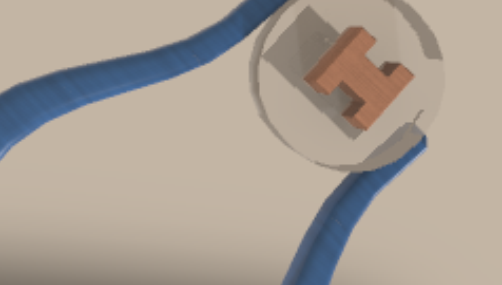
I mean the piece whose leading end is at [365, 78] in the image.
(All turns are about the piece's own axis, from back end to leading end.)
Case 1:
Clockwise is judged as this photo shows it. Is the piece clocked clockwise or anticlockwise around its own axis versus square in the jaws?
anticlockwise

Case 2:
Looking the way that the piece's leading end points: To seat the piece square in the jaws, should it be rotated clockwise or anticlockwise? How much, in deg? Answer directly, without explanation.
anticlockwise, 7°
